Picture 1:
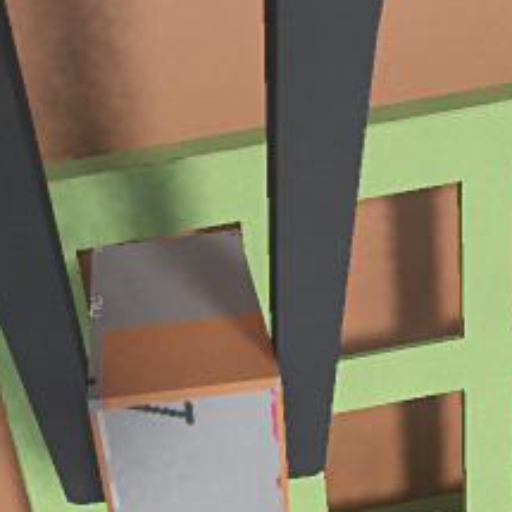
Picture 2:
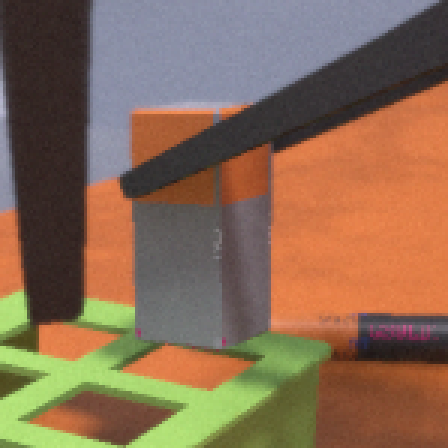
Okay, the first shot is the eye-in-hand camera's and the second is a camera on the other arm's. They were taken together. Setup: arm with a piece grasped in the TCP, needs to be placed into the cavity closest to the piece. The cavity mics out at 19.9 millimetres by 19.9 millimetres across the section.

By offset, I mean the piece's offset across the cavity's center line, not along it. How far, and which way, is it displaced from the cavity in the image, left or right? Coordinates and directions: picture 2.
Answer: 3 mm right

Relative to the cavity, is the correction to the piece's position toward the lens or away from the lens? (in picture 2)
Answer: Away from the lens

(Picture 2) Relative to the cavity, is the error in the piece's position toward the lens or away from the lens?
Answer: Toward the lens

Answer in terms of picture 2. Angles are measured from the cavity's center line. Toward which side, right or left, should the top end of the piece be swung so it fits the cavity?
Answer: right

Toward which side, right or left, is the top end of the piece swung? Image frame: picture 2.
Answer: left

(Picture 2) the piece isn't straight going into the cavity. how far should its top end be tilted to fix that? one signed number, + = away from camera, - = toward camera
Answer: -6°
